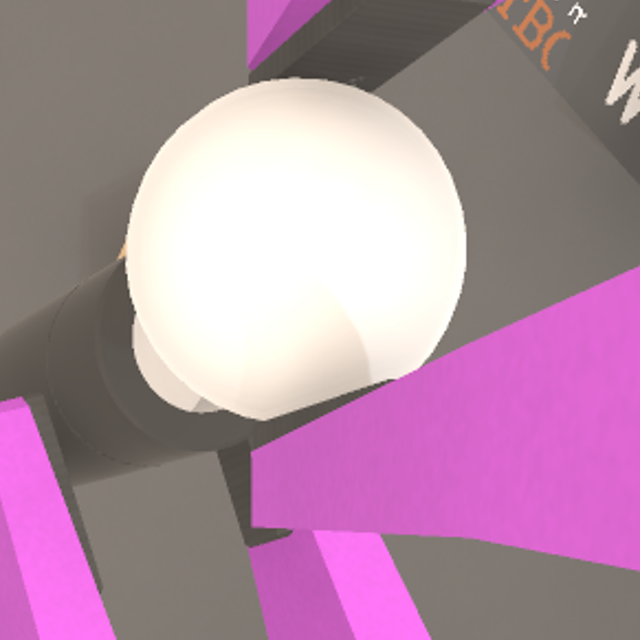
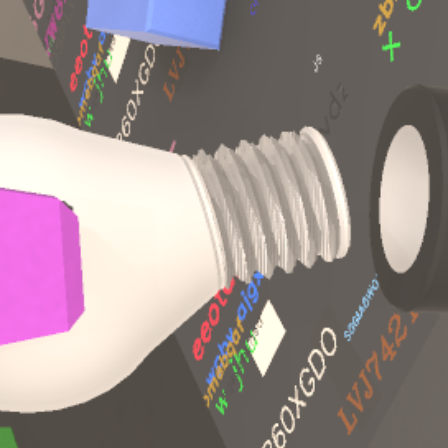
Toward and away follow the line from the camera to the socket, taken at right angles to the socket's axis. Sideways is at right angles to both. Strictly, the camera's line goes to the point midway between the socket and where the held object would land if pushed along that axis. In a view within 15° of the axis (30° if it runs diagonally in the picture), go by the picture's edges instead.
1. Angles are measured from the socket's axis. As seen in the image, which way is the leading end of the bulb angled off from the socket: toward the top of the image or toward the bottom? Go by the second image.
top
